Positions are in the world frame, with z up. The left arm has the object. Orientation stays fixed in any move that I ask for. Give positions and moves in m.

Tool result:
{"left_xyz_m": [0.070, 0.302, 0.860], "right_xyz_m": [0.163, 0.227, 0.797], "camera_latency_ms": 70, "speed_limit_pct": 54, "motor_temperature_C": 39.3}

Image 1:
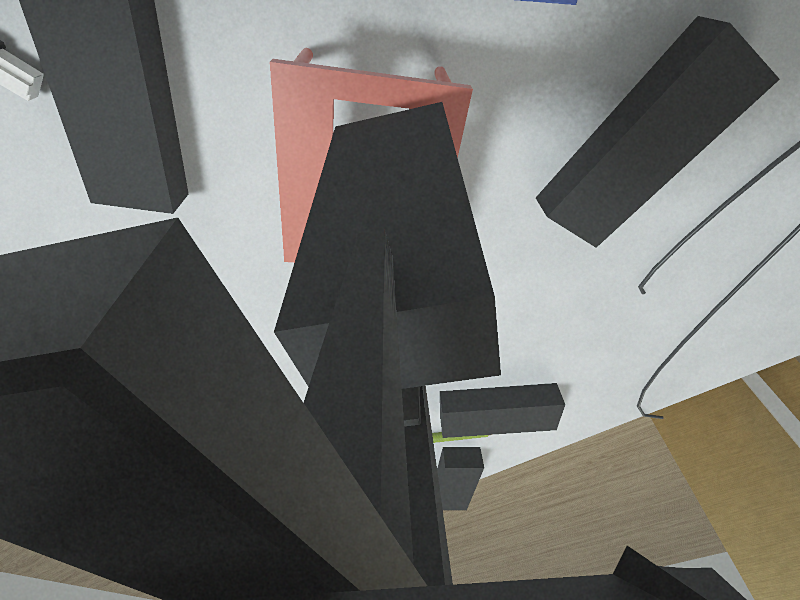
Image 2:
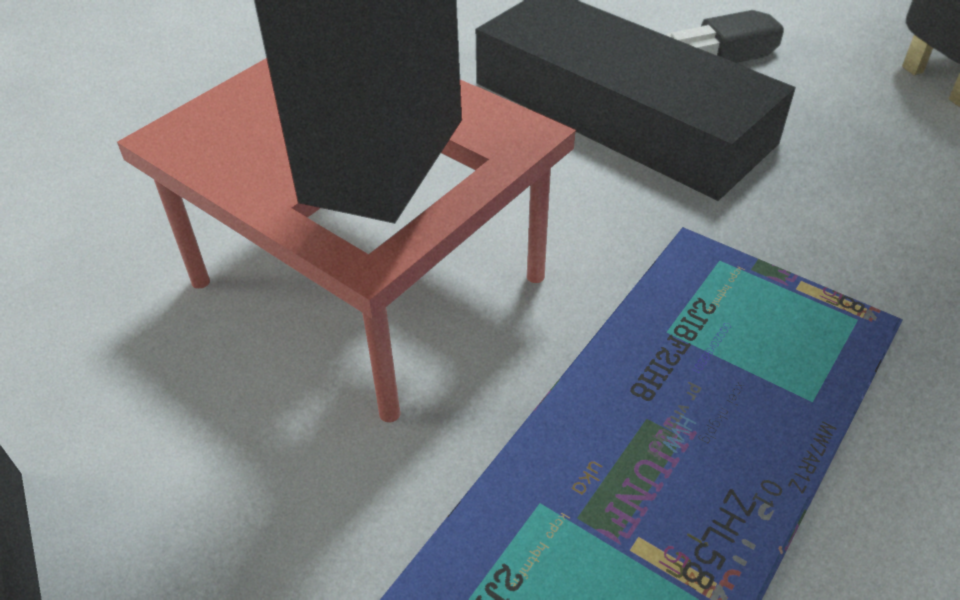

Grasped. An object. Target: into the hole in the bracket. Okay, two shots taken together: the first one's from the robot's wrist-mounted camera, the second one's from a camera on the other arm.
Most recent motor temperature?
39.3 C
